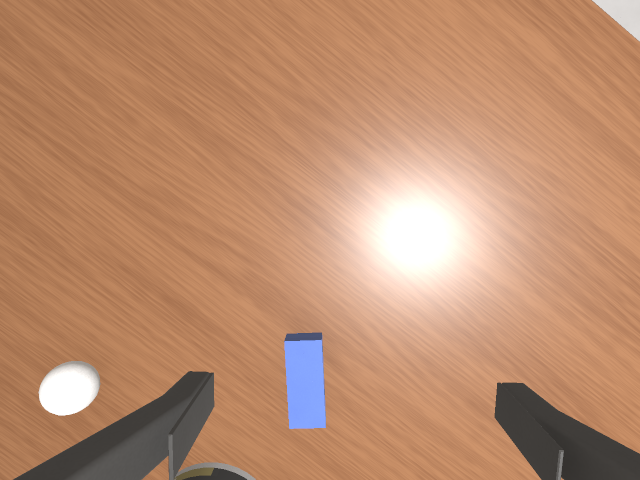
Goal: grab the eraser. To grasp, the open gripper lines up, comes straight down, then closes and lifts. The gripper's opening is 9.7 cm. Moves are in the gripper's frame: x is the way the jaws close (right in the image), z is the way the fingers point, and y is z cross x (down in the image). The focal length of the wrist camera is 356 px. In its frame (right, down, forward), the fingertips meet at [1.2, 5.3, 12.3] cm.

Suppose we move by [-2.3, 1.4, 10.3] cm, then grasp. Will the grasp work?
No.

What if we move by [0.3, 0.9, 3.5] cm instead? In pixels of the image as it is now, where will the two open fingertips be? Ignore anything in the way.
[246, 368] and [464, 376]

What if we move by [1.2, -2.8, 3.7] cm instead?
[266, 286] and [488, 293]
